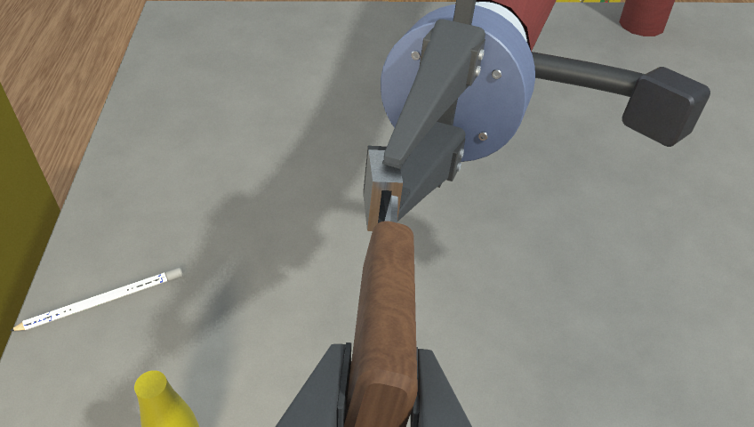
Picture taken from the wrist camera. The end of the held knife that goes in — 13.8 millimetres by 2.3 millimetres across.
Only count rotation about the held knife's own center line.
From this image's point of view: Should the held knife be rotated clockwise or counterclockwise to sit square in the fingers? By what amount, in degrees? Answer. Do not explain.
11 degrees counterclockwise

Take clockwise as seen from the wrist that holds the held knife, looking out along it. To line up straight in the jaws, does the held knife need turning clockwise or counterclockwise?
counterclockwise

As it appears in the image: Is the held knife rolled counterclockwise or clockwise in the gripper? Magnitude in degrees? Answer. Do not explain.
11 degrees clockwise
